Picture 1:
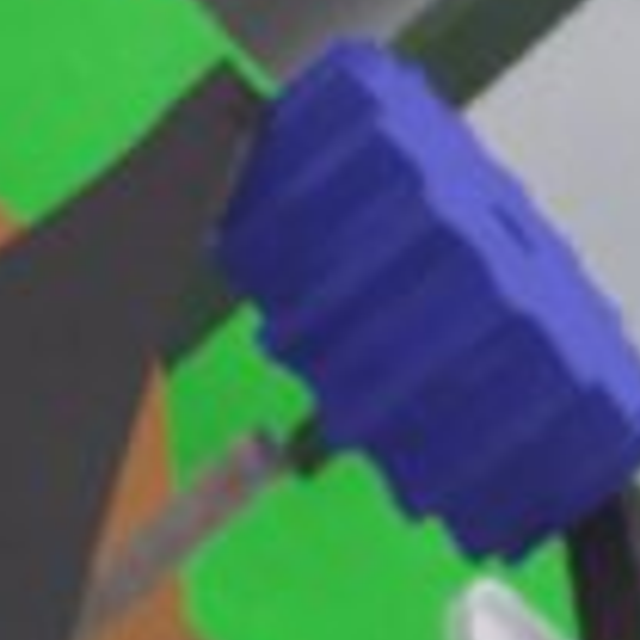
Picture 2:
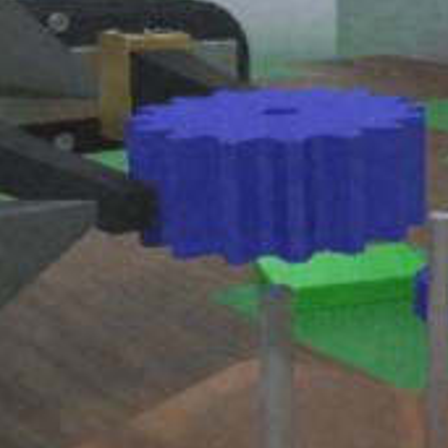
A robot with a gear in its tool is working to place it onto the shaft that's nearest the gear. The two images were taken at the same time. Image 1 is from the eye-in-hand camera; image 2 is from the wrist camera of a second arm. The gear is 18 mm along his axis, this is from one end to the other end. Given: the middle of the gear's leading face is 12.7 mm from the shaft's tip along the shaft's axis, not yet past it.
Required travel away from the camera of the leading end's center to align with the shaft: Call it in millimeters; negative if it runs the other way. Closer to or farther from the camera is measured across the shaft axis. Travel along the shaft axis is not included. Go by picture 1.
-1.1
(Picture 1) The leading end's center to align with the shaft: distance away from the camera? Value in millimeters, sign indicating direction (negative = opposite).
-1.1
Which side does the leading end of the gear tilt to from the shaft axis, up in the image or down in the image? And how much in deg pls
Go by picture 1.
2.0° up
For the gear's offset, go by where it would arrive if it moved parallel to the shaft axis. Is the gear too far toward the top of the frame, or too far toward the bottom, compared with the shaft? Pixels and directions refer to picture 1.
Too far toward the top
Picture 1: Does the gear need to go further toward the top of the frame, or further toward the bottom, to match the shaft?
Further toward the bottom
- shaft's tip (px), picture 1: [271, 448]
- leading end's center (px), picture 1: [364, 350]
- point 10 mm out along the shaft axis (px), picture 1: [348, 380]
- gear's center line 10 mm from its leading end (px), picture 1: [444, 284]
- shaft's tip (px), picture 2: [276, 289]
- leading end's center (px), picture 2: [284, 218]
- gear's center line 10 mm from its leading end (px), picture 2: [282, 161]
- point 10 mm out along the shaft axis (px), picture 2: [276, 233]
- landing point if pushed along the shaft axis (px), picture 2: [285, 290]
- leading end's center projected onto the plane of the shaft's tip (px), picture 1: [267, 436]
